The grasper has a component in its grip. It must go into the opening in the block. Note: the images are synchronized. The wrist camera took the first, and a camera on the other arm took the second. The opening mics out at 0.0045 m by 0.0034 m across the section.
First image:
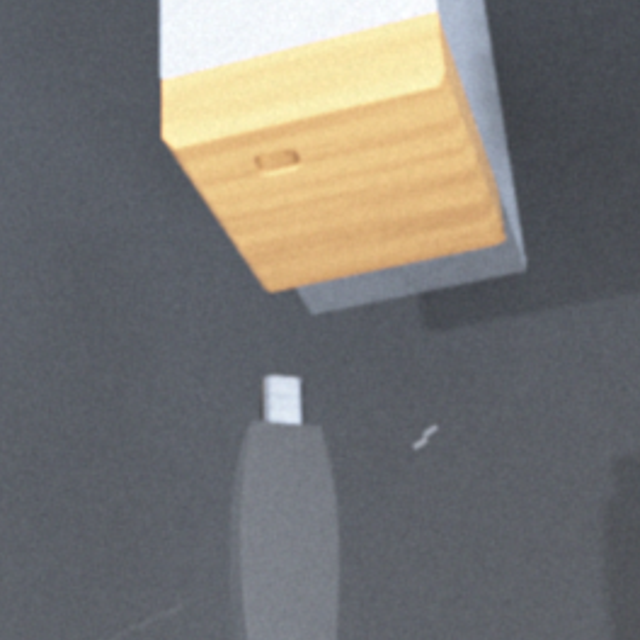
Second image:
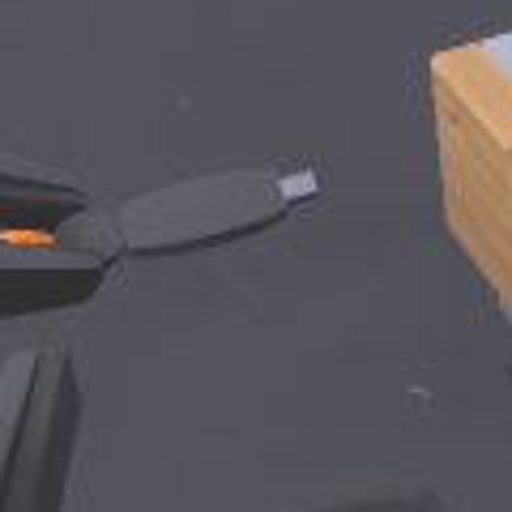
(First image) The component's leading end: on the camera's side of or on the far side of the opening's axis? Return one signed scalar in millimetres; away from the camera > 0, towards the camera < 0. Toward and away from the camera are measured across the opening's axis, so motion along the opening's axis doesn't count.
5.0
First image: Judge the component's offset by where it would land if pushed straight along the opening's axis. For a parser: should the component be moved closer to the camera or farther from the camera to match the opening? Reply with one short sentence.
It should be moved closer to the camera.
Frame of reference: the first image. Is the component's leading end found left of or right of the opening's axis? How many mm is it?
0.9 mm left
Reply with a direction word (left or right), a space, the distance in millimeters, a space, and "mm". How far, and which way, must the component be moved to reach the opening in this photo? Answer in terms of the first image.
right 0.9 mm
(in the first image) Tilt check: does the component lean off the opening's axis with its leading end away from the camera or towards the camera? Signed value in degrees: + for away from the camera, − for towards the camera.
0
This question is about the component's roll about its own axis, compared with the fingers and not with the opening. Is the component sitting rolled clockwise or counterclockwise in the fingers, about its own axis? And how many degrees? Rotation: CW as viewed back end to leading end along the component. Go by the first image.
14 deg clockwise
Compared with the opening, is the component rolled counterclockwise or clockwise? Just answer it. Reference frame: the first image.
Clockwise
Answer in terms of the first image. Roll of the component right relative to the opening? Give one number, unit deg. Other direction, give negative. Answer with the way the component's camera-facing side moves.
32
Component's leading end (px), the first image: [281, 382]
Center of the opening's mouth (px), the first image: [277, 162]
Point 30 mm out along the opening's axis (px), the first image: [293, 431]
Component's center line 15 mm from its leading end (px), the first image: [284, 530]
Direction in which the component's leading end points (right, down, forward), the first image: [-0.02, -0.87, 0.49]
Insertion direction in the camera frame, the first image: [-0.06, -0.86, 0.50]
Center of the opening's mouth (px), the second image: [456, 124]
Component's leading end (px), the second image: [313, 184]
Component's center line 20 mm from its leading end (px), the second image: [183, 218]
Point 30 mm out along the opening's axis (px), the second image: [265, 180]
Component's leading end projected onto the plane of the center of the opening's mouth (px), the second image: [453, 143]
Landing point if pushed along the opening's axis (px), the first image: [270, 190]
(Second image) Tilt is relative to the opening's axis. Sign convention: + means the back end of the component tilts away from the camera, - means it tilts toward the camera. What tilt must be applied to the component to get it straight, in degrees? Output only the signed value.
-2
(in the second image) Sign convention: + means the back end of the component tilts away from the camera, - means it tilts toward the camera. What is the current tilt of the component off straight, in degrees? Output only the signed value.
+2
